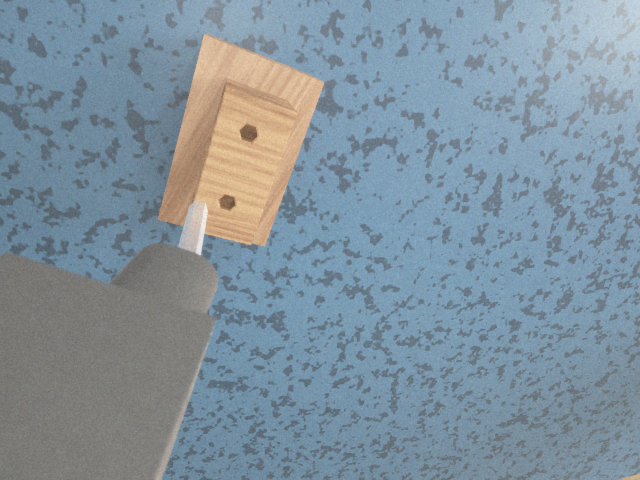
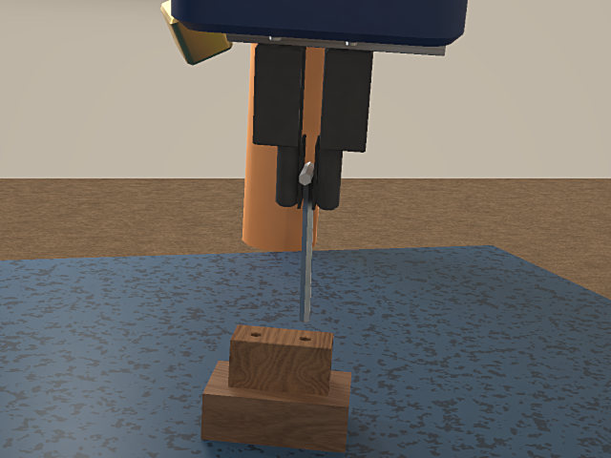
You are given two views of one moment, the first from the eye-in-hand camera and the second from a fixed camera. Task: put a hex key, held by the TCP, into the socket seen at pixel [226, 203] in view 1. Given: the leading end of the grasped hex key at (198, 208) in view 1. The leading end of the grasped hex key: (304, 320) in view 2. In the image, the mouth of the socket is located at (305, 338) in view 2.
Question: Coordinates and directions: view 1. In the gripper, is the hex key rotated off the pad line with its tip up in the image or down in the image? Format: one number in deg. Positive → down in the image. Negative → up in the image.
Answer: 2
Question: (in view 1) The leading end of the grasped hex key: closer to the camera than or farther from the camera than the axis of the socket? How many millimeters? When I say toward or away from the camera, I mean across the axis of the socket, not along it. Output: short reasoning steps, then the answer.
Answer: View 1: tip at (198, 208), socket at (226, 203)
View 2: tip at (304, 320), socket at (305, 338)
Let g be the gap along the axis, d the offset away from view 1's camera, and s the offset to the right in view 1
s ≈ -9.2 mm
In view 1 it looks 1.8 mm out along the axis: 0.37 g + 0.93 d + 0.07 s = 1.8
In view 2 it looks 9.1 mm out along the axis: 0.94 g + 0.04 d + 0.34 s = 9.1
Solving: g = 13.1 mm, d = -2.6 mm
=> 2.6 mm closer
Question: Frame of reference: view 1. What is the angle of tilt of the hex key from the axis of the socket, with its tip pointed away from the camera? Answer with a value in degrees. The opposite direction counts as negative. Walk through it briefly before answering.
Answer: If it were straight, the hex key would be seen about 23° from end-on
It's seen about 21° from end-on
Its back end leans 23 - 21 = 2° closer to the camera, so its tip points farther from the camera
=> 2
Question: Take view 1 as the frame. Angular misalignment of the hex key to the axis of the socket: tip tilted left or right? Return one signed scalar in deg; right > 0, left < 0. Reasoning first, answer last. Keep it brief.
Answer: Tip at (198, 208)
30 mm back along its center line: (190, 247)
If it were straight, that would be at (191, 251)
The difference has a component of 1.9 px left
At about 3.94 px/mm, that's 1.9 / 3.94 = 0.5 mm
Its back end leans asin(0.5 / 30) = 1° that way, so its tip points right
=> 1
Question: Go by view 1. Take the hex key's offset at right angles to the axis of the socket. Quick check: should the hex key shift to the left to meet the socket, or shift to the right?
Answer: It should shift to the right.
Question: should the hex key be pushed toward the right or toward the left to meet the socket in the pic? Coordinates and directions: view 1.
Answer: toward the right
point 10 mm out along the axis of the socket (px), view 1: (226, 214)
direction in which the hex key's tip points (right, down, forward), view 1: [-0.17, -0.41, 0.90]
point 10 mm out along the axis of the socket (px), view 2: (307, 320)
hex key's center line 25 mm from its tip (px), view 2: (306, 274)
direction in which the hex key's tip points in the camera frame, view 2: [-0.03, 0.97, 0.24]
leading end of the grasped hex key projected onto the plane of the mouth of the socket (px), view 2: (302, 344)
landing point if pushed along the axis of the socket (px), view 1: (201, 194)
